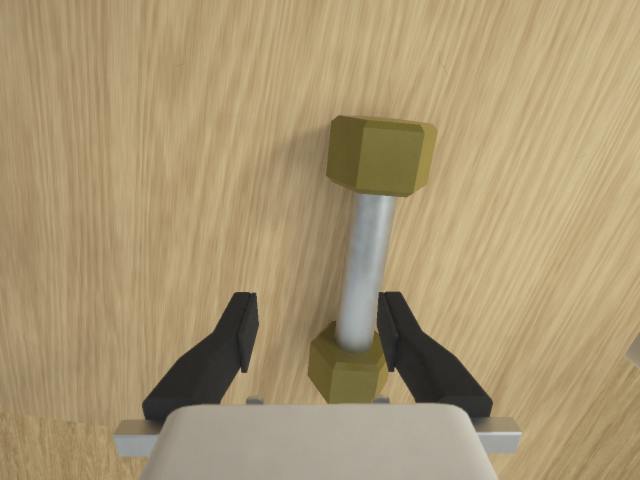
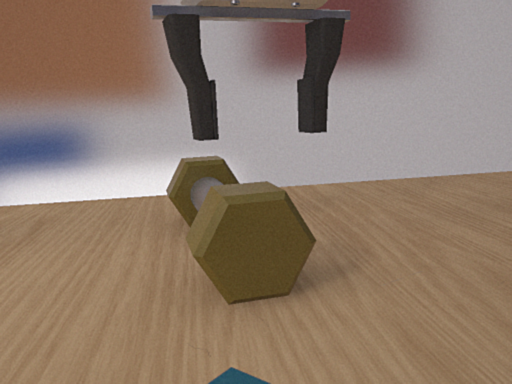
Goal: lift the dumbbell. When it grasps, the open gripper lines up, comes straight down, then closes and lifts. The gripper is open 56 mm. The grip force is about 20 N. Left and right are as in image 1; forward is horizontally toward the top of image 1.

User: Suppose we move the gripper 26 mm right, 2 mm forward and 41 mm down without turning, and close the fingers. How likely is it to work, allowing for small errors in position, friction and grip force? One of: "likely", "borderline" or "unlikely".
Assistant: borderline
